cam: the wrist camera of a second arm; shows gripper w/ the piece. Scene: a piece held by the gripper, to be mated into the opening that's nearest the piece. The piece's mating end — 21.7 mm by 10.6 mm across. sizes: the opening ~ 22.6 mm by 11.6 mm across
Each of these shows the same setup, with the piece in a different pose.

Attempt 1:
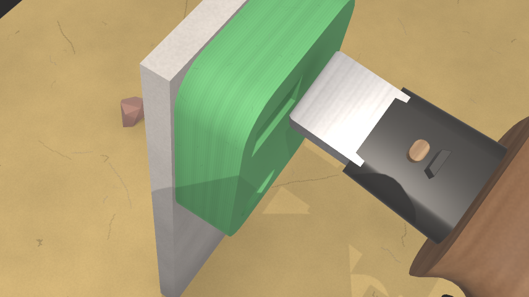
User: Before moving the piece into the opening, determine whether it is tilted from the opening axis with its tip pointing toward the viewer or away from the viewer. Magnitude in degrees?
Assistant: Toward, 3 deg
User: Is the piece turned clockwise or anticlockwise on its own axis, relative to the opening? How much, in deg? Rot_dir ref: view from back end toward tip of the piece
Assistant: Anticlockwise, 24 deg
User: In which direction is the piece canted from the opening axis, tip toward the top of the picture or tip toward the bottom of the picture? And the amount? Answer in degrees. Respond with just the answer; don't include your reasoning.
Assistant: Up, 5 deg
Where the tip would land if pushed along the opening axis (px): (301, 82)
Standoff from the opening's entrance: 3.2 mm

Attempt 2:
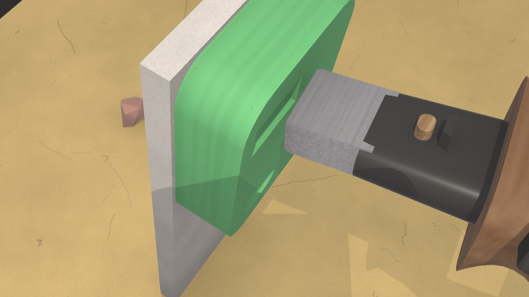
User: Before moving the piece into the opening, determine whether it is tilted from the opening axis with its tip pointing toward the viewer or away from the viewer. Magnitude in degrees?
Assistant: Away, 4 deg
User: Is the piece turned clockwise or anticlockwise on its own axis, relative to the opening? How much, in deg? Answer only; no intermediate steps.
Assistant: Clockwise, 4 deg
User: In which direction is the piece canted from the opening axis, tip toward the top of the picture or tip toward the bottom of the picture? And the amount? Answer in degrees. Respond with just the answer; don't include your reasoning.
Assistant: Down, 11 deg
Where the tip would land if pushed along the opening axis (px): (288, 101)
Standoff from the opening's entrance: 3.8 mm

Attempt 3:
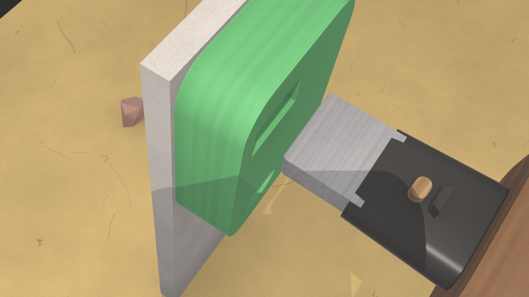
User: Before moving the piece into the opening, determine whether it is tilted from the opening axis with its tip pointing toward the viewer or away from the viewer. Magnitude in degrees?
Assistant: 0 deg
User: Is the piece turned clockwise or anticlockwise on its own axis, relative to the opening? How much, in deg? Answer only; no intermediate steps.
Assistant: Anticlockwise, 12 deg
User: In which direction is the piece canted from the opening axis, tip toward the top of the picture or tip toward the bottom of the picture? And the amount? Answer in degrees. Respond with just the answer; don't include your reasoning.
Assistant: Up, 2 deg
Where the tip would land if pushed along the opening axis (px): (277, 116)
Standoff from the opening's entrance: 8.2 mm
